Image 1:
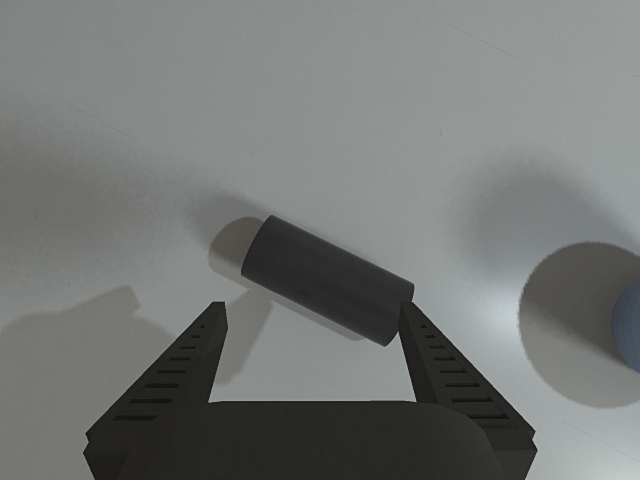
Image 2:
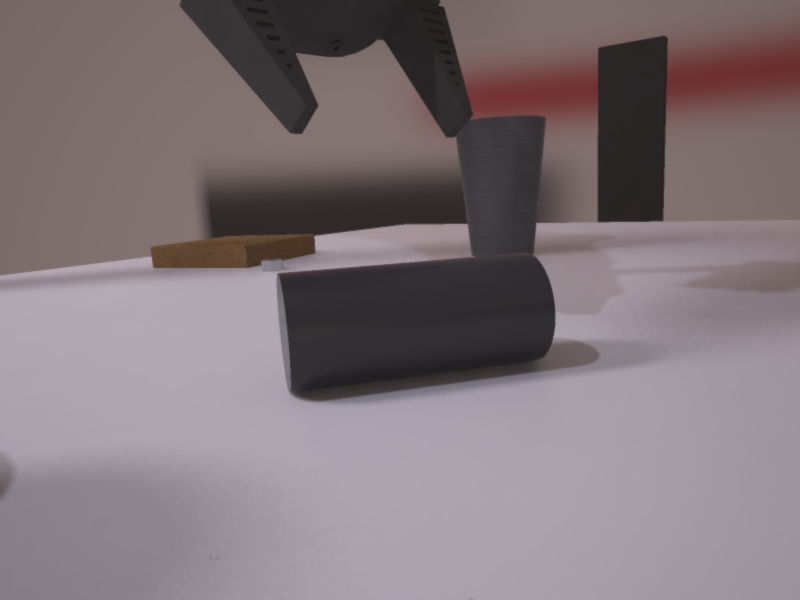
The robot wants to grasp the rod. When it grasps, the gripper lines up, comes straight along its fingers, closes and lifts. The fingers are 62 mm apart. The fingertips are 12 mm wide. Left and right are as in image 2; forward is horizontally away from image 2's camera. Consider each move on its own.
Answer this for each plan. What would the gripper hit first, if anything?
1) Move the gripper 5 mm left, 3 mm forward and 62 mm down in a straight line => The rod
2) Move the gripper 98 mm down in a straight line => The rod
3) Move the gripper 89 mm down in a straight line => The rod
